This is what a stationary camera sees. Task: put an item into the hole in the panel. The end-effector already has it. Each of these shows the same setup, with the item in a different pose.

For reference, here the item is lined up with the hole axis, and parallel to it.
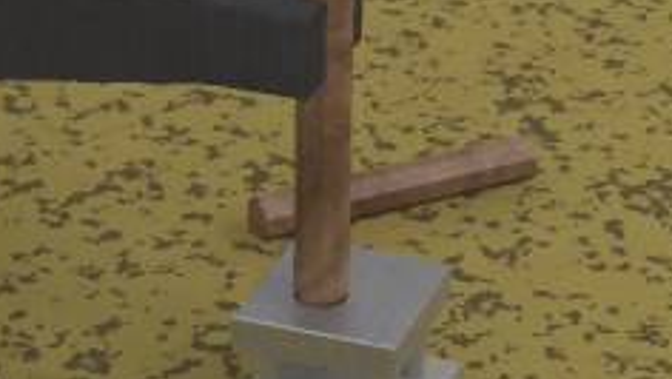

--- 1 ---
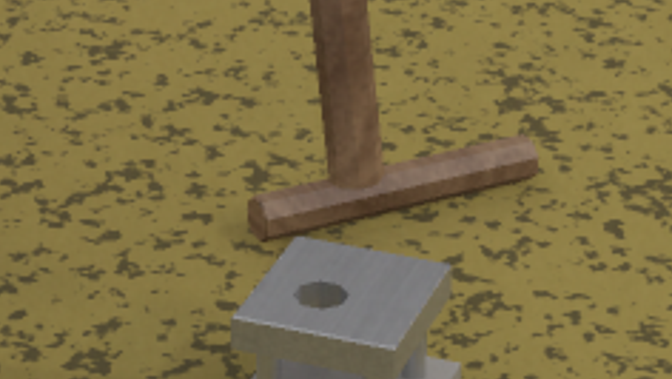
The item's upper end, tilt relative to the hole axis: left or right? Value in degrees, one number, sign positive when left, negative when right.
6

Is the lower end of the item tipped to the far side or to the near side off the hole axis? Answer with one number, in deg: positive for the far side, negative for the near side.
-2
